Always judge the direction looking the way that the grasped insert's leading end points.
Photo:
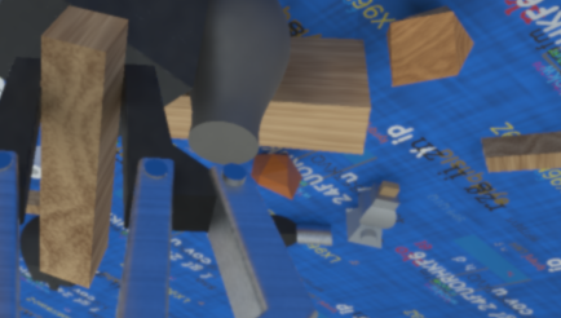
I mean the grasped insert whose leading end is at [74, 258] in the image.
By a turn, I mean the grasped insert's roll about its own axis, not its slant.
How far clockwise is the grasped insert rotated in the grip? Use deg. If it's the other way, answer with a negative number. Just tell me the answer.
+20
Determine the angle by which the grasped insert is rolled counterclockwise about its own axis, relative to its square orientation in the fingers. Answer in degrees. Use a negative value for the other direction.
-20
